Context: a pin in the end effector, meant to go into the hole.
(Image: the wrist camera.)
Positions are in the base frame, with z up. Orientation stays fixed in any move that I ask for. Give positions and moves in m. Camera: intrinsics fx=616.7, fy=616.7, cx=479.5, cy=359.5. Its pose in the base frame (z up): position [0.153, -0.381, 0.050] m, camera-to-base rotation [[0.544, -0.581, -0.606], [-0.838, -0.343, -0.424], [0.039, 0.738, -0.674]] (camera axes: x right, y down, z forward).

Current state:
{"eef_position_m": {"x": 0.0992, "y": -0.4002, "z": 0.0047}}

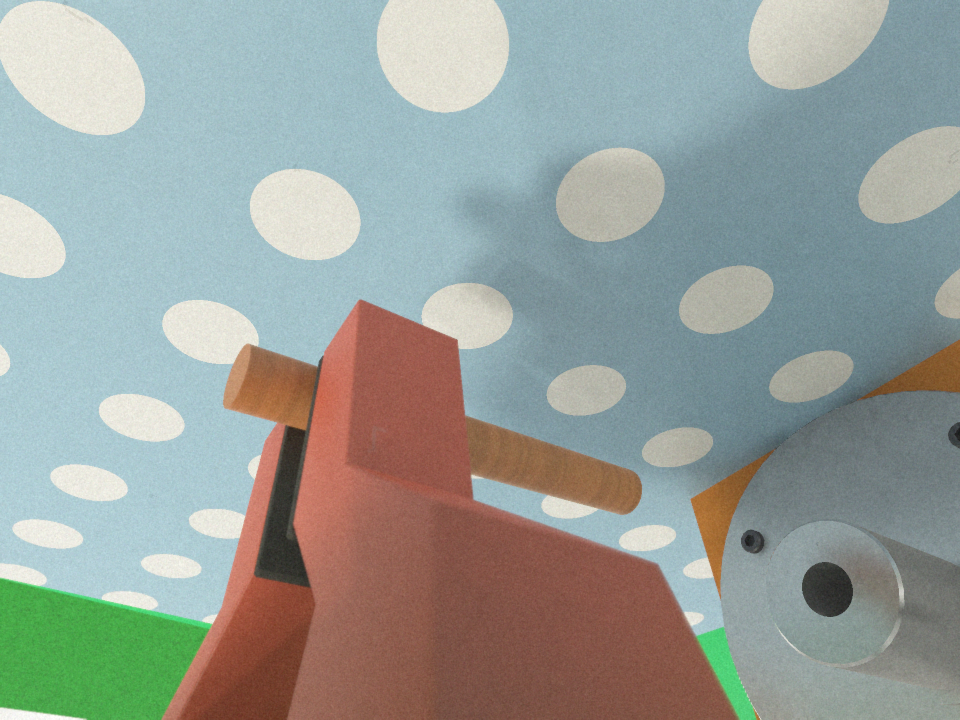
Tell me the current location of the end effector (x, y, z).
{"x": 0.0992, "y": -0.4002, "z": 0.0047}
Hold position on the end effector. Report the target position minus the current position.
{"x": 0.0000, "y": 0.0000, "z": 0.0000}
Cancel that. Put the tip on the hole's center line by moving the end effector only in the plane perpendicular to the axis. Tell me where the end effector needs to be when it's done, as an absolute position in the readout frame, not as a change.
{"x": 0.1086, "y": -0.4002, "z": 0.0177}
